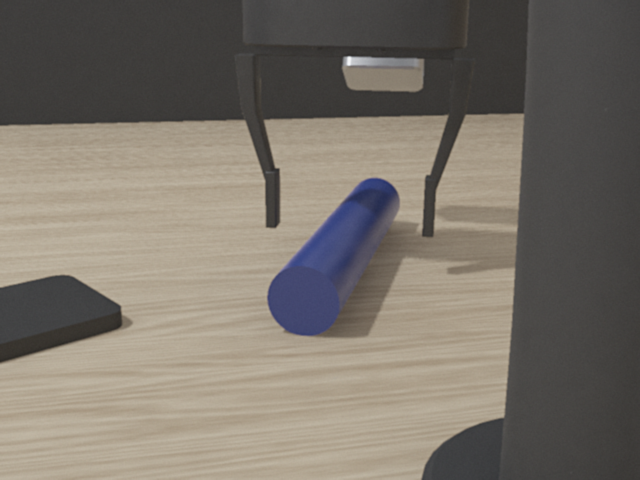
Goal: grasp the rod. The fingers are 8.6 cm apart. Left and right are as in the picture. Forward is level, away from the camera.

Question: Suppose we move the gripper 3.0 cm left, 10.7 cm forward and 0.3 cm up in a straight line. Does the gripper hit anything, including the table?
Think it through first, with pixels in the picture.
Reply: Path of the gripper's tip: [349, 229] to [302, 184]
Height above the table: 2.5 cm to 2.8 cm
After 5.8 cm, a finger hits the rod at [388, 204].
Answer: Yes.
